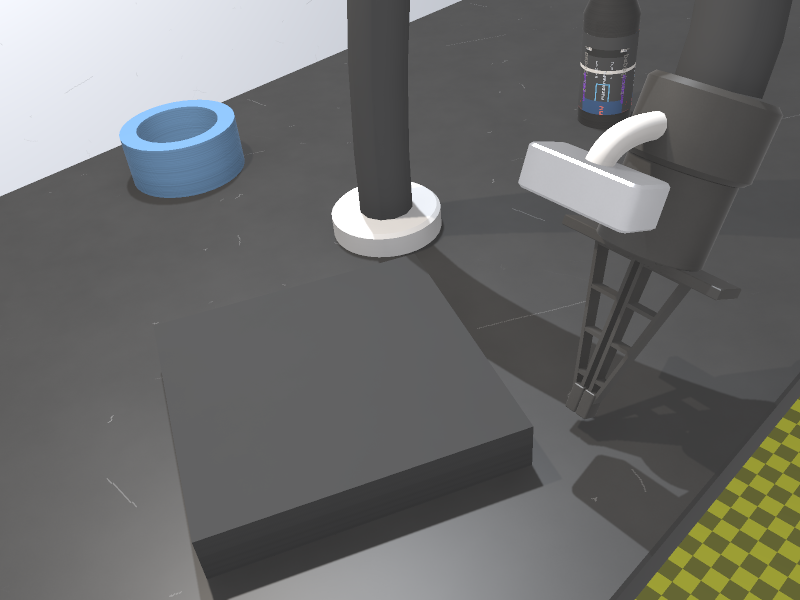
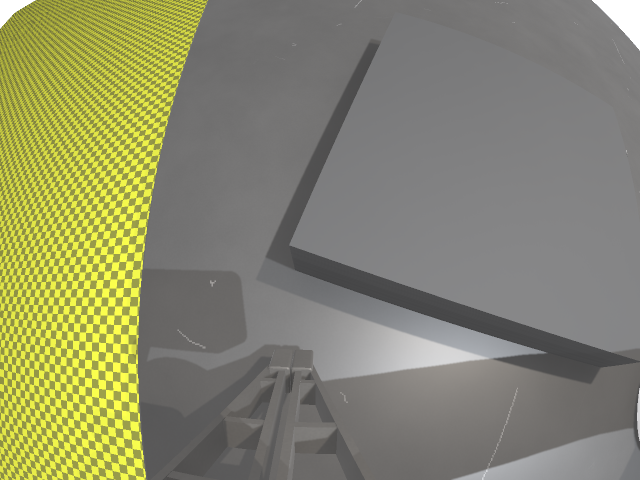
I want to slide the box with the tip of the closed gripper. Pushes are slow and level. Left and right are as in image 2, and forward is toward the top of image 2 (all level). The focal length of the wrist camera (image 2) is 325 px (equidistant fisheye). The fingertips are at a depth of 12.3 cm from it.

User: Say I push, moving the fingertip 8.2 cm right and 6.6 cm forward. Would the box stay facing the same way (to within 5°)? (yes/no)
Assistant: yes

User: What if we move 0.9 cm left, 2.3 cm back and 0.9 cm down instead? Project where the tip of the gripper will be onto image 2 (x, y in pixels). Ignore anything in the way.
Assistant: (274, 413)

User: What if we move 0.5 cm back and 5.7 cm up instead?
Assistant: (275, 380)

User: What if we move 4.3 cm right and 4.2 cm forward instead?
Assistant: (394, 261)
